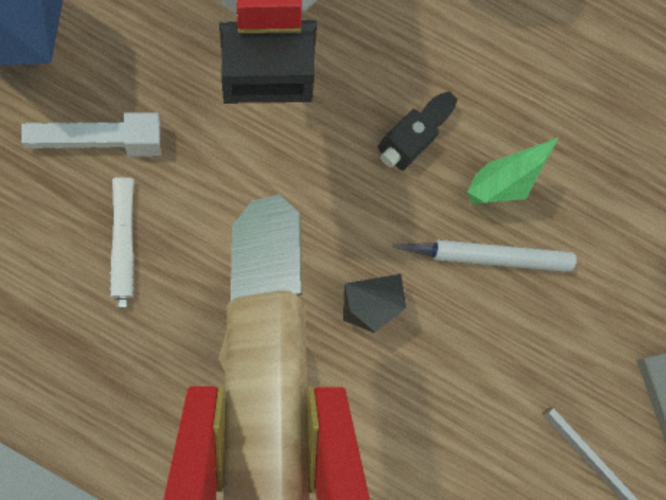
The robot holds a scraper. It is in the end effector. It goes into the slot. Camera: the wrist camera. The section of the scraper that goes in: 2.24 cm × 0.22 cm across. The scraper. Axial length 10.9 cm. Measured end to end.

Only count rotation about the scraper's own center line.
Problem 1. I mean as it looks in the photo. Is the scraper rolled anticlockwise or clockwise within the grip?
anticlockwise

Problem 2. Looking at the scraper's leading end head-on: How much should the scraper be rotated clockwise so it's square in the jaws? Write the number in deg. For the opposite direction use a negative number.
-21.9
